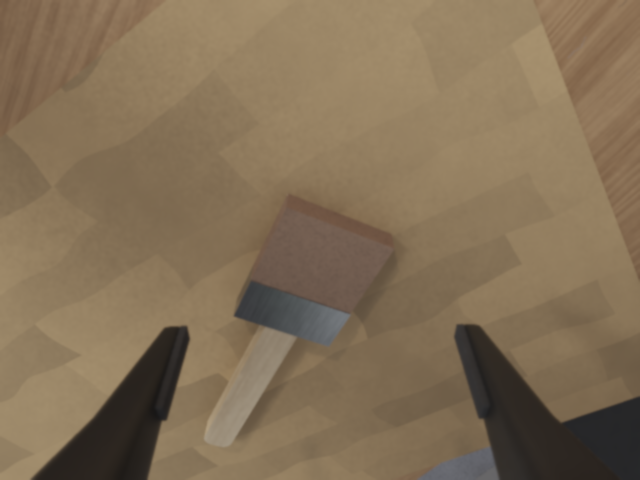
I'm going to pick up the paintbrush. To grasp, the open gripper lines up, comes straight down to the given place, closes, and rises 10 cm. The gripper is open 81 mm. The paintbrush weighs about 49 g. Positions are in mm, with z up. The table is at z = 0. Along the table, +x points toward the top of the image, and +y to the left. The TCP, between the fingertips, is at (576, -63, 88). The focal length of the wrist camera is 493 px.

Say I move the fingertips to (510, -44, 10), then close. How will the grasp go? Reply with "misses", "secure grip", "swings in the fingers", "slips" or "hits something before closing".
secure grip

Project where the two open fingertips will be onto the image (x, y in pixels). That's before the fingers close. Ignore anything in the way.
(205, 310) and (364, 309)

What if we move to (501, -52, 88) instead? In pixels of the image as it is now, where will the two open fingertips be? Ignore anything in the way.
(190, 464) and (395, 463)

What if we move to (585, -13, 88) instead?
(16, 309) and (291, 307)

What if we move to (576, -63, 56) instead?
(208, 264) and (434, 263)

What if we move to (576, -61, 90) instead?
(181, 334) and (448, 332)

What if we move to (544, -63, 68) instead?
(213, 352) and (429, 350)

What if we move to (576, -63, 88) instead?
(189, 330) and (454, 328)

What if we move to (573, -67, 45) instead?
(225, 252) and (438, 250)

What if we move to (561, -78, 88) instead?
(244, 365) and (495, 363)
